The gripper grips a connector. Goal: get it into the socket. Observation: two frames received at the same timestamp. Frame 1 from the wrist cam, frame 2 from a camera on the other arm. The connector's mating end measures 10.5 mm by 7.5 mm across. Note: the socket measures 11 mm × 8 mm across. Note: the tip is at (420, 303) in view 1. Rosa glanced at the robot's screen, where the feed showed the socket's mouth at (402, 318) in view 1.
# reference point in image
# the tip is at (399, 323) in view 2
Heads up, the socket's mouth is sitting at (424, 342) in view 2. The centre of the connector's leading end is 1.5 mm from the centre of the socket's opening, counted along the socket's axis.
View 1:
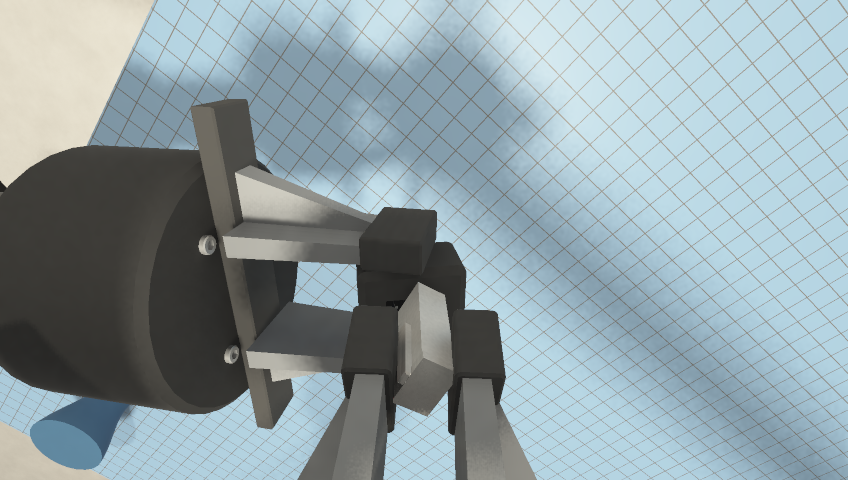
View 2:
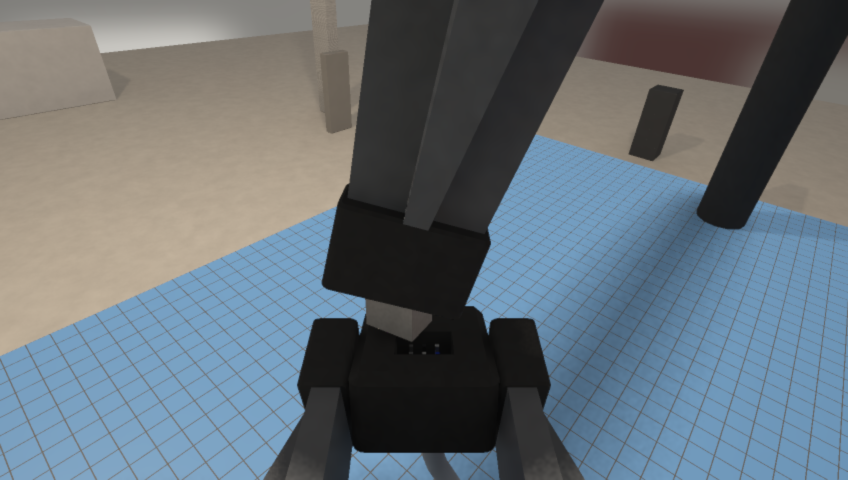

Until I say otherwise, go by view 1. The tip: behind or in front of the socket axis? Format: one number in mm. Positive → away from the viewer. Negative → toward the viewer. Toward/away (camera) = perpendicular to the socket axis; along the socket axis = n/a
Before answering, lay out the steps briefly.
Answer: View 1: tip at (420, 303), socket at (402, 318)
View 2: tip at (399, 323), socket at (424, 342)
Let g be the gap along the axis, d the offset away from view 1's camera, and s the offset to the right in view 1
s ≈ 5.2 mm
In view 1 it looks -2.6 mm out along the axis: 0.57 g + 0.82 d - 0.03 s = -2.6
In view 2 it looks 3.6 mm out along the axis: 0.84 g + 0.1 d + 0.53 s = 3.6
Solving: g = 1.5 mm, d = -4.0 mm
So: -4.0
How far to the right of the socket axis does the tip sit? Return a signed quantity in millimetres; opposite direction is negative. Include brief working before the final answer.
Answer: Tip at (420, 303), socket at (402, 318)
Gap along the axis ≈ 1.5 mm
Pushed straight in, it lands at (419, 300)
Its miss has a component of 20.9 px to the right
Scale that way ≈ 4.01 px/mm
Offset = 20.9 / 4.01 = 5.2 mm
So: +5.2
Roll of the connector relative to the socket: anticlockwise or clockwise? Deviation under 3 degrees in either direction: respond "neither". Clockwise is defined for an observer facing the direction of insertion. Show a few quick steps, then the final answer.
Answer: Across its tip, its midline runs from (407, 297) to (433, 310)
Matched to the socket, that would run from (405, 304) to (435, 303)
So it's rolled about 30° clockwise
So: Clockwise
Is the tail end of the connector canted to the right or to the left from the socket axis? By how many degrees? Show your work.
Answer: Tip at (420, 303)
20 mm back along its center line: (423, 358)
If it were straight, that would be at (435, 356)
The difference has a component of 11.5 px to the left
At about 4.91 px/mm, that's 11.5 / 4.91 = 2.3 mm
Its tail end leans asin(2.3 / 20) = 7° that way, so its tip points to the right
So: Left, 7 degrees
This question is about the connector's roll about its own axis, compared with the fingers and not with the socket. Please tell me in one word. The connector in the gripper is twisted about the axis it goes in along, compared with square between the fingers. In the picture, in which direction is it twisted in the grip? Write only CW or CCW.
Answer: CW
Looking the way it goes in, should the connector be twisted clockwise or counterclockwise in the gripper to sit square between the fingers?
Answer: It should be twisted counterclockwise in the gripper.
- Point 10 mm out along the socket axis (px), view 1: (407, 343)
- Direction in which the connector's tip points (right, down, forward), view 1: [-0.04, -0.42, 0.91]
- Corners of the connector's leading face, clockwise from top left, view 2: (366, 325), (388, 306), (431, 322), (412, 343)
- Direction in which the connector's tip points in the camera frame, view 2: [-0.01, 0.90, 0.44]
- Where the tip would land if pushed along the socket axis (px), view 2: (399, 330)
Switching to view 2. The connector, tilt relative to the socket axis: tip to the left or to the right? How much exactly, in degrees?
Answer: 0 degrees
